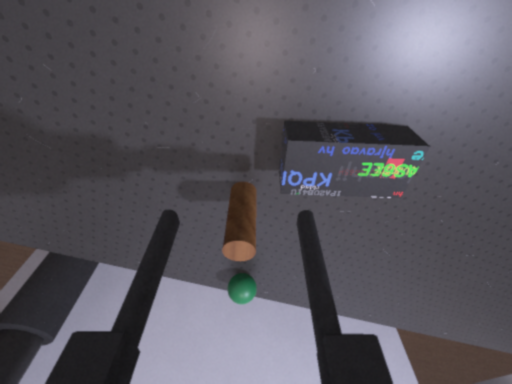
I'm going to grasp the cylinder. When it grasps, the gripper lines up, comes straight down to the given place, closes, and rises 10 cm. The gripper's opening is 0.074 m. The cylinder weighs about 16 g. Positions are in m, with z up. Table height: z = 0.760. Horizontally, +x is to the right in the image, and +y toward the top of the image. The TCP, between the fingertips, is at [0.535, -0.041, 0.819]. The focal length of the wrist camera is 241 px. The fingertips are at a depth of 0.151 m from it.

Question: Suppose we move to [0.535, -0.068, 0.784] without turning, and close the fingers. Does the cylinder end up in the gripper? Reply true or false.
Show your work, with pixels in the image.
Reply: Open fingertips: [196, 210] and [288, 210]
Their height above the table: 0.024 m
Way in: clear.
The fingers overlap it by 0.040 m from their tips.
Width at the pads: 0.022 m
Once gripped, the pads press on it head-on.
Weight: about 16 g
Center of mass: [241, 217], 0.000 m horizontally from the middle of where it's gripped
The pads can hold that.
Answer: true

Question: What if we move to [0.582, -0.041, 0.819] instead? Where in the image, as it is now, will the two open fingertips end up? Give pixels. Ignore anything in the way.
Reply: [253, 218] and [372, 219]

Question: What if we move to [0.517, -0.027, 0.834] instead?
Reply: [131, 220] and [269, 221]
